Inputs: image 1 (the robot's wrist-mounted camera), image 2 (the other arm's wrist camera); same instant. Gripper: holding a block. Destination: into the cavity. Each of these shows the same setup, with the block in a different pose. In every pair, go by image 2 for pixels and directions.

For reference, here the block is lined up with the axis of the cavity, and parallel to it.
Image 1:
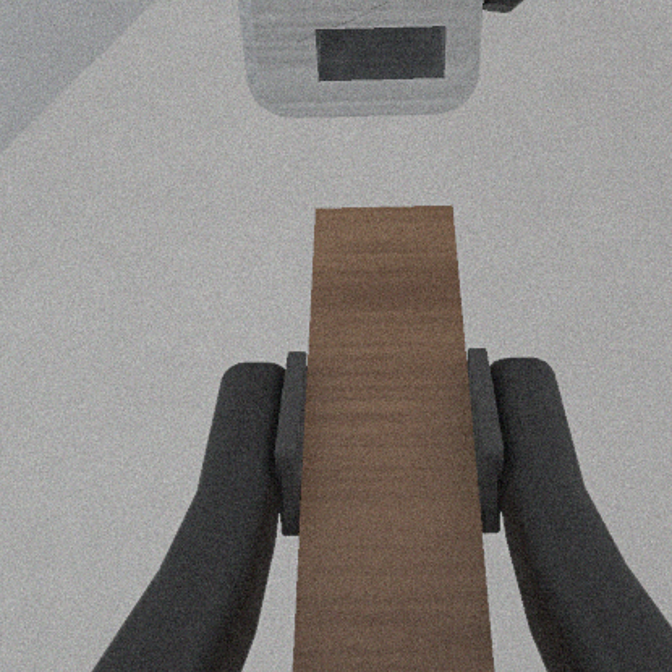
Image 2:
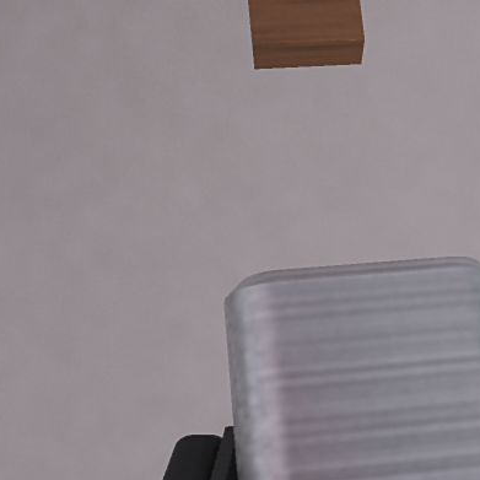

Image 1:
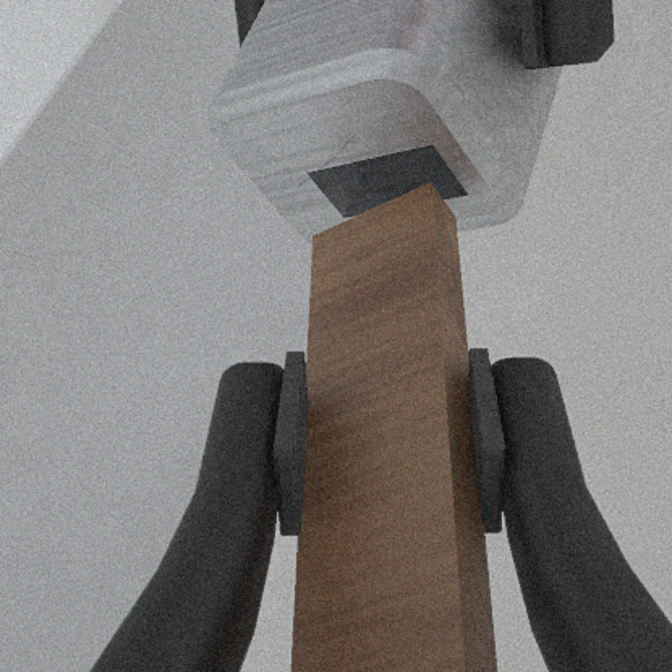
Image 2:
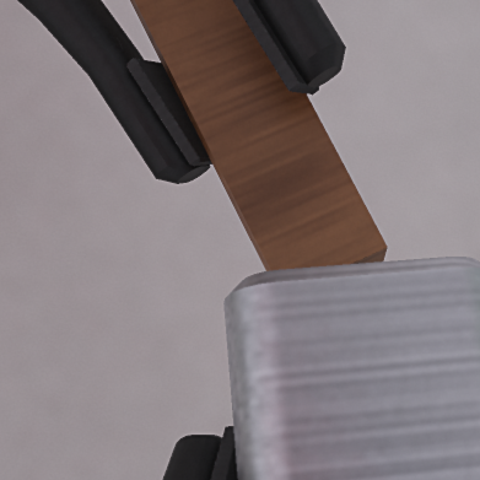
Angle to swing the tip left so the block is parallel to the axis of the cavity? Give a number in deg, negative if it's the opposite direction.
20
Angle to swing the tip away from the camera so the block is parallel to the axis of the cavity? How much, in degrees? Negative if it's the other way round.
-2
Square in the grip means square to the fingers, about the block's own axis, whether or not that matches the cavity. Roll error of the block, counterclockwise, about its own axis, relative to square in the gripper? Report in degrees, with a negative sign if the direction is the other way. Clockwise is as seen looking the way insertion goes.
29
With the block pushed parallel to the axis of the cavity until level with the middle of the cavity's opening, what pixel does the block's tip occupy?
[338, 306]
